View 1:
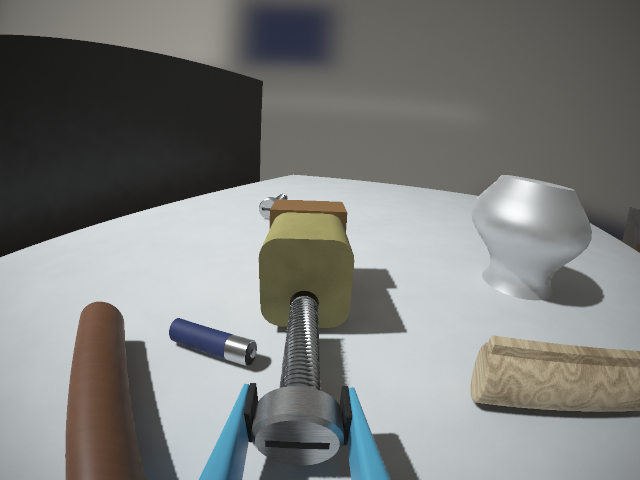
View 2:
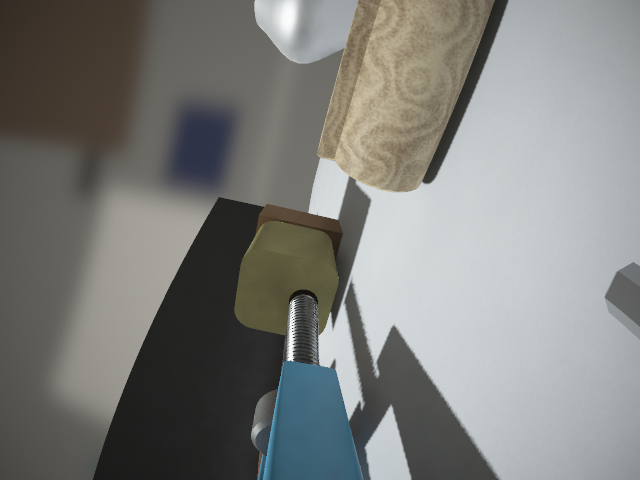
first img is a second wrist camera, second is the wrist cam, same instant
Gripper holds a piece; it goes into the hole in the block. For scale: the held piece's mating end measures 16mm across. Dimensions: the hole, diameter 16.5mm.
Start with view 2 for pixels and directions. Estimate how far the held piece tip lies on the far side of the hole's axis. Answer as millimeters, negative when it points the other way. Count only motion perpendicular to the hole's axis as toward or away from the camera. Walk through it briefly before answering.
View 2: tip at [303, 306], hole at [303, 302]
View 1: tip at [304, 307], hole at [304, 303]
Let g be the gap along the axis, d the offset away from view 2's camera, and s the offset to the right in view 2
s ≈ 0.2 mm
In view 2 it looks 2.2 mm out along the axis: 0.5 g + 0.87 d = 2.2
In view 1 it looks 0.0 mm across the axis (right is positive): -0.98 d + 0.19 s = 0.0
Solving: g = 4.3 mm, d = 0.0 mm
Answer: 0.0
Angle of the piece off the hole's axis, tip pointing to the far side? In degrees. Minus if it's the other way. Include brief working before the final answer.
If it were straight, the piece would be seen about 30° from end-on
It's seen about 31° from end-on
Its tail end leans 31 - 30 = 1° to the far side, so its tip points to the near side
Answer: -1
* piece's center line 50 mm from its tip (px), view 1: [300, 366]
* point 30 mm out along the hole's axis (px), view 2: [302, 332]
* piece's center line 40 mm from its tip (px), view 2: [301, 351]
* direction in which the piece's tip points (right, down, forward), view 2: [-0.02, -0.32, 0.95]
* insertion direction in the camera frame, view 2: [-0.02, -0.31, 0.95]
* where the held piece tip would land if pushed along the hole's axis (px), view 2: [303, 302]
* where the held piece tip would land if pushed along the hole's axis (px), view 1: [304, 303]
